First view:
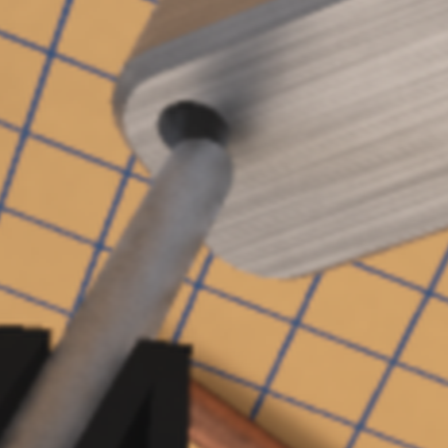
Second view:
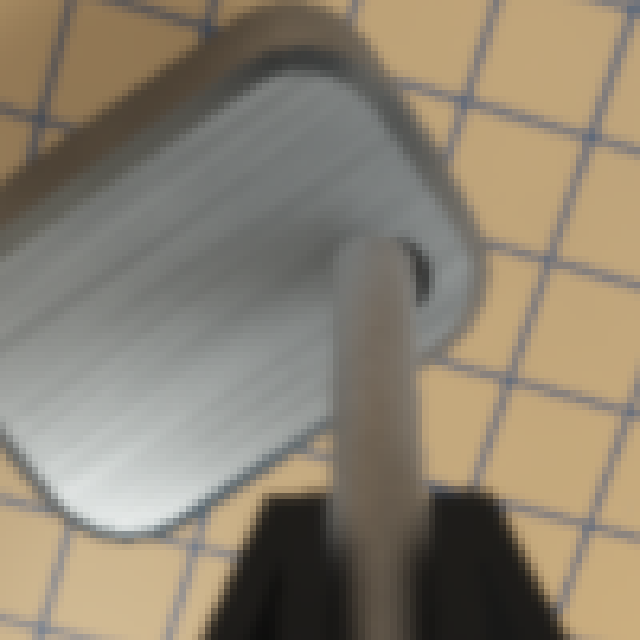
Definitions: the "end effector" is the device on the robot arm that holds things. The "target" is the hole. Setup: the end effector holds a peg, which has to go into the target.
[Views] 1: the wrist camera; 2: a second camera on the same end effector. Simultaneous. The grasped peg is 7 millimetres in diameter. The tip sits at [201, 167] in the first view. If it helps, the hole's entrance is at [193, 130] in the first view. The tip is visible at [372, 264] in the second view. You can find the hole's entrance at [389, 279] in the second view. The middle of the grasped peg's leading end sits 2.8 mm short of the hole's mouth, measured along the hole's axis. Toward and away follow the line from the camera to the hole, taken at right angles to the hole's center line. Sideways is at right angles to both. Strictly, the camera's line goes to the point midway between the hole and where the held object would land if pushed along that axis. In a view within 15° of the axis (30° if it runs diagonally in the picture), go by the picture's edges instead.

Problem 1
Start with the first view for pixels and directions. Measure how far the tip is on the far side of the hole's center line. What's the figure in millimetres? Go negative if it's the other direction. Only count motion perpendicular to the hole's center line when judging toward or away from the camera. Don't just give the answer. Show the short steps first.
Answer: The first view: tip at [201, 167], hole at [193, 130]
The second view: tip at [372, 264], hole at [389, 279]
Let g be the gap along the axis, d the offset away from the first view's camera, and s the offset to the right in the first view
s ≈ 2.3 mm
In the first view it looks 3.0 mm out along the axis: 0.67 g + 0.74 d - 0.01 s = 3.0
In the second view it looks -1.6 mm out along the axis: 0.27 g - 0.79 d - 0.55 s = -1.6
Solving: g = 2.9 mm, d = 1.4 mm
=> 1.4

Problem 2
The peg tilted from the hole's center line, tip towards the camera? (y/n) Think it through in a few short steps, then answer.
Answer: Tip at [201, 167]
30 mm back along its center line: [122, 314]
If it were straight, that would be at [101, 392]
The difference has a component of 68.9 px towards the camera
At about 8.18 px/mm, that's 68.9 / 8.18 = 8.4 mm
Its tail end leans asin(8.4 / 30) = 16° that way, so its tip points away from the camera
=> No
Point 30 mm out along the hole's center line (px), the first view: [92, 347]
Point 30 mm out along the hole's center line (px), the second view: [421, 387]
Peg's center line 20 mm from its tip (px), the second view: [376, 397]
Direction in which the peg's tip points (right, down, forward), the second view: [-0.01, -0.56, 0.83]
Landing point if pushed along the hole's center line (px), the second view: [370, 256]
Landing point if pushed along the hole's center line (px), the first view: [209, 149]
